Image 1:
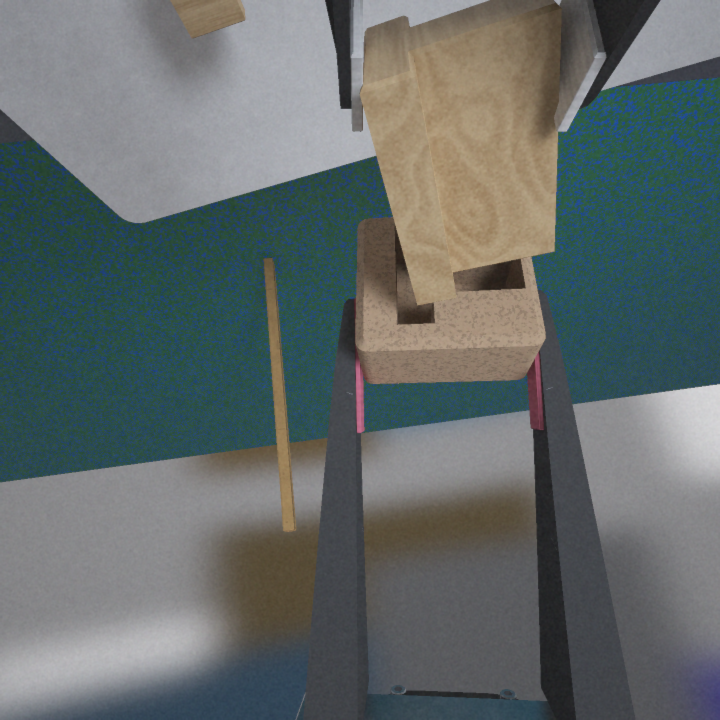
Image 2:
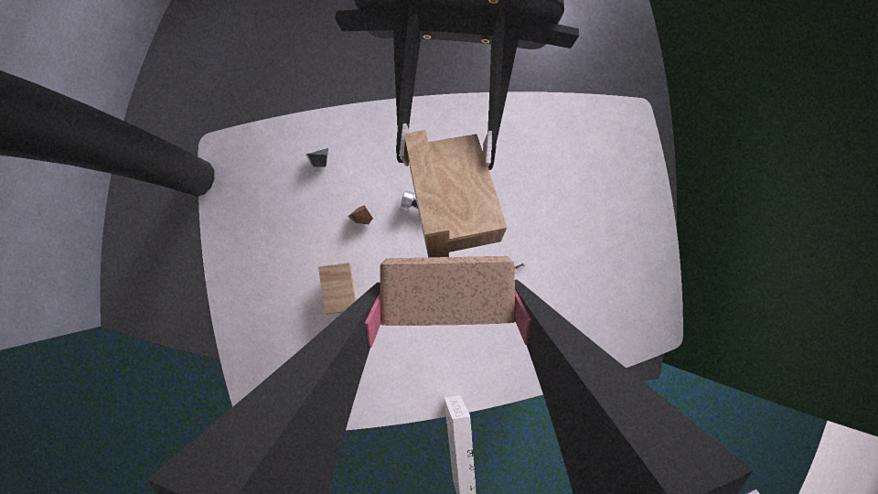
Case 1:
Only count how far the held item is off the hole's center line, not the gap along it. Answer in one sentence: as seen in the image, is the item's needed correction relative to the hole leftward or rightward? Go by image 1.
Its needed correction is leftward.

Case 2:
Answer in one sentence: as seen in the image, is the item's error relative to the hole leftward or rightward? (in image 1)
Its error is rightward.

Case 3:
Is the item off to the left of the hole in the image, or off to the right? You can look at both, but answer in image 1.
It's off to the right.

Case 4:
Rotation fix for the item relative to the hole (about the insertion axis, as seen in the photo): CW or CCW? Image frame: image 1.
CW

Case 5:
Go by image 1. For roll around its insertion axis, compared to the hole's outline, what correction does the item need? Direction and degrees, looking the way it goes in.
Clockwise 2°

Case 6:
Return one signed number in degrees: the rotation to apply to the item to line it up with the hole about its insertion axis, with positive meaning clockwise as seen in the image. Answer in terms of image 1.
2

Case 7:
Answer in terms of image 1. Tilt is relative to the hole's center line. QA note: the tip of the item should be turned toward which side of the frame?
Left

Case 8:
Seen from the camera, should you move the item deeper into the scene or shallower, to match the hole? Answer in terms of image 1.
Shallower

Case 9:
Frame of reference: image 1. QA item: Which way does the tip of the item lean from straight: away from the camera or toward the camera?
The tip leans 11° toward the camera.

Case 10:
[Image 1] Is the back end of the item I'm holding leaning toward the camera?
No.

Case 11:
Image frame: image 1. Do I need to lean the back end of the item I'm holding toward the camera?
Yes.
